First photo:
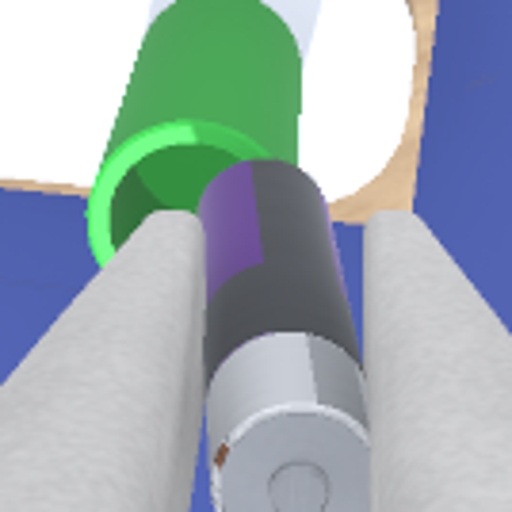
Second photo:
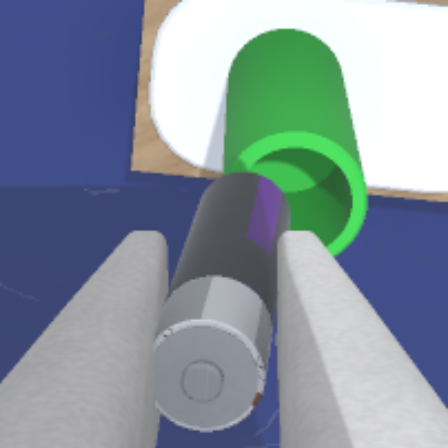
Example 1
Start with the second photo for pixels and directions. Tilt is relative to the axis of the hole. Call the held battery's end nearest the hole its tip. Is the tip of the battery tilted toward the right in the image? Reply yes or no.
yes
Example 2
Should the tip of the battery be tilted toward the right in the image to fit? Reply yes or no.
no
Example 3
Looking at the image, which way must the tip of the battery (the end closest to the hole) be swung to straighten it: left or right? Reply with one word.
left
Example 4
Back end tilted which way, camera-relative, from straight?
Toward the camera.
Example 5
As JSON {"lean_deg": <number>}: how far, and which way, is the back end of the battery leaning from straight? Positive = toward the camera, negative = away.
{"lean_deg": 3}
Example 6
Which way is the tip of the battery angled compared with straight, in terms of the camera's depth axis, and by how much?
Away from the camera, 3°
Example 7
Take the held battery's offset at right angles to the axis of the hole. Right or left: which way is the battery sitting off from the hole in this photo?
left
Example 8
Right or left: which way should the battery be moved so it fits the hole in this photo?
right
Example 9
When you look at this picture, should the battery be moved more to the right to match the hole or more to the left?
right
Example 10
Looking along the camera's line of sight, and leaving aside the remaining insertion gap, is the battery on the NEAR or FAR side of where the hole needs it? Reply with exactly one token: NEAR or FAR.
FAR
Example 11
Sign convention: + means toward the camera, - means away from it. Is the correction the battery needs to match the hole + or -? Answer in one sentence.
The correction is +.
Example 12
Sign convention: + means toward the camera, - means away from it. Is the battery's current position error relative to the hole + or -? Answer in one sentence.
The error is -.
